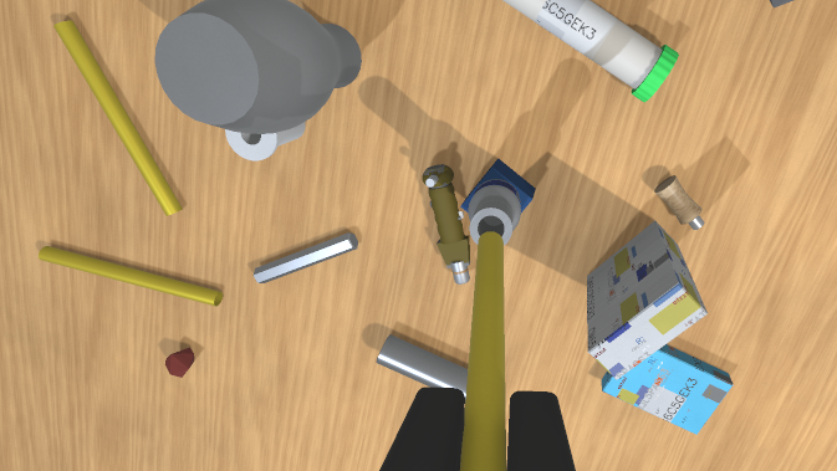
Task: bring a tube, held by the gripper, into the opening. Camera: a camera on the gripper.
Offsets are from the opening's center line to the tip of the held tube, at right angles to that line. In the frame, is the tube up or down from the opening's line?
It's down from the line in the frame.

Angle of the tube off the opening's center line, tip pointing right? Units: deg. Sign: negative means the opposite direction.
-1

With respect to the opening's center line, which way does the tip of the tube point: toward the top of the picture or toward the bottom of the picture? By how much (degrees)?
up, 13°

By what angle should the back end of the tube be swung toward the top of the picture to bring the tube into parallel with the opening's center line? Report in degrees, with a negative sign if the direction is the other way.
+13

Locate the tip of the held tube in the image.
(490, 242)

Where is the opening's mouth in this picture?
(491, 228)

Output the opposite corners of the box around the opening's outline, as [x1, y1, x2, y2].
[477, 215, 504, 242]

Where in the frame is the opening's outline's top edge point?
(490, 215)

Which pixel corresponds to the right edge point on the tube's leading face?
(503, 242)

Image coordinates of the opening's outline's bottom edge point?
(491, 242)

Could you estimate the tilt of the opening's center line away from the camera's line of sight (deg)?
12°

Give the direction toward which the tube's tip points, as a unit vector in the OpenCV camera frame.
[-0.03, -0.41, 0.91]

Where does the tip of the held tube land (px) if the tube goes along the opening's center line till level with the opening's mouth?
(492, 232)
